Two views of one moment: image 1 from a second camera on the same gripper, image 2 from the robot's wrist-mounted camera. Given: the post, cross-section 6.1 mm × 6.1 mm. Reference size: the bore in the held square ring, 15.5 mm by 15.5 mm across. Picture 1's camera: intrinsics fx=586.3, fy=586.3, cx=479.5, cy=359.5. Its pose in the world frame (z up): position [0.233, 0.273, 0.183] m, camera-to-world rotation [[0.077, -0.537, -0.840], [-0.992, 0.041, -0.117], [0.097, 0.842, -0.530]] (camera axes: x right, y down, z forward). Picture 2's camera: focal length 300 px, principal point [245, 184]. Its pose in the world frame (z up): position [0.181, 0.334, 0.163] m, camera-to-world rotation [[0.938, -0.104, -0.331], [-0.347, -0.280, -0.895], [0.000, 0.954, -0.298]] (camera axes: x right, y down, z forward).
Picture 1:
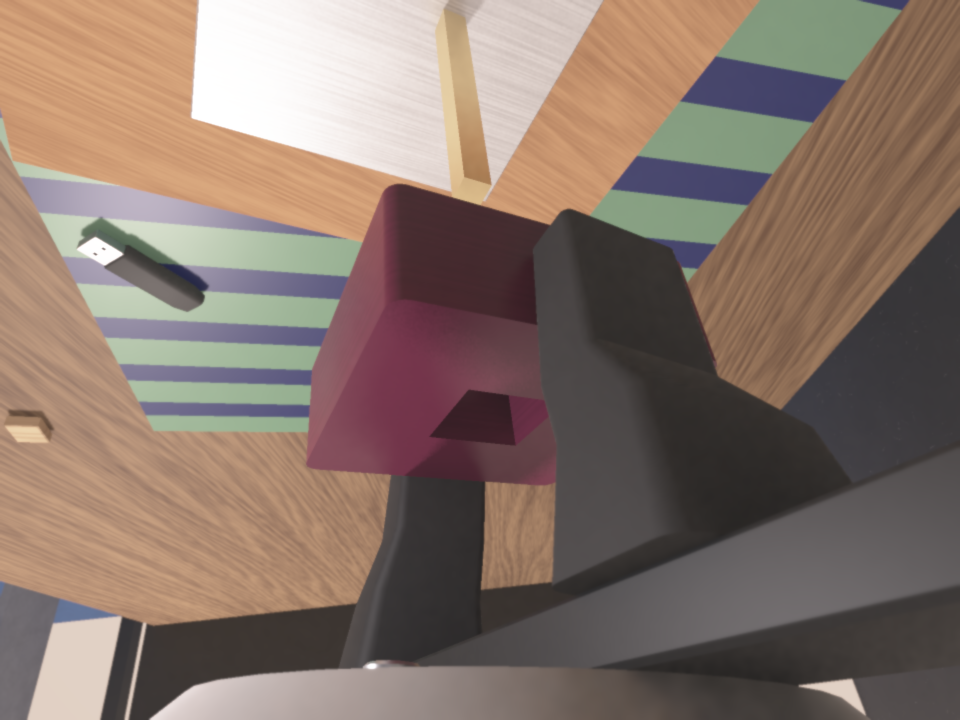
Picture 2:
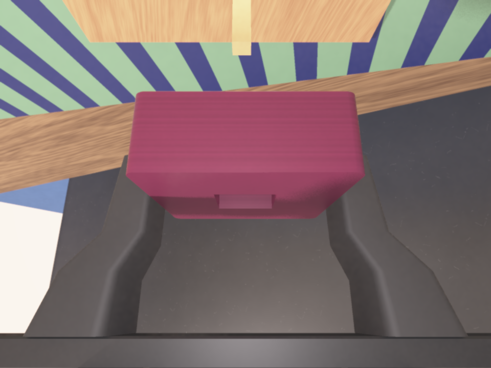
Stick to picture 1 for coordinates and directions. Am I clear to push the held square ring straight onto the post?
Yes. It's lined up and straight, so push it straight on.

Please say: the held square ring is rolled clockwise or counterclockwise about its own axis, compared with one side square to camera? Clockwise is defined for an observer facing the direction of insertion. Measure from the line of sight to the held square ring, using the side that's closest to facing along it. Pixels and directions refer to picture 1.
clockwise

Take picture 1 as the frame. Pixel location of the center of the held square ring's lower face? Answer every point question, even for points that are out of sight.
[482, 322]

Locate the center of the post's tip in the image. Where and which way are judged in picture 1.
[471, 192]

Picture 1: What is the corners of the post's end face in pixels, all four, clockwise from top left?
[464, 177], [491, 185], [479, 207], [452, 199]

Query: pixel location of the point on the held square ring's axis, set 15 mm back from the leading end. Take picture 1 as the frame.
[492, 400]

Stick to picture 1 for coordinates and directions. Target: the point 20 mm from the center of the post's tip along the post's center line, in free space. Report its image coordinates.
[481, 267]

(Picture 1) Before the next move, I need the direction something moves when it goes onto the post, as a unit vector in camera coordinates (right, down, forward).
[-0.10, -0.84, 0.53]

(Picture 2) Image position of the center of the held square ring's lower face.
[245, 139]

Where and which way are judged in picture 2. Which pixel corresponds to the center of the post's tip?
[241, 48]

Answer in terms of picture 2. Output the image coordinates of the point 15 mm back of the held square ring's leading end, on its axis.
[245, 189]

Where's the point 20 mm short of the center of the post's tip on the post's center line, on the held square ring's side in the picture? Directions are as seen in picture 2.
[241, 101]

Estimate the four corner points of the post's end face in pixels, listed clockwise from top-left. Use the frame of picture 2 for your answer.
[231, 41], [251, 41], [250, 55], [232, 55]

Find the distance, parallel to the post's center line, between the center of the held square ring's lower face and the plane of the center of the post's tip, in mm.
34 mm

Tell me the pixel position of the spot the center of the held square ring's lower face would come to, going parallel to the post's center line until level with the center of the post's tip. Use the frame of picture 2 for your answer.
[245, 44]

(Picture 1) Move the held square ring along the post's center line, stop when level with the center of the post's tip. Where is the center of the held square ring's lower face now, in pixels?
[465, 185]
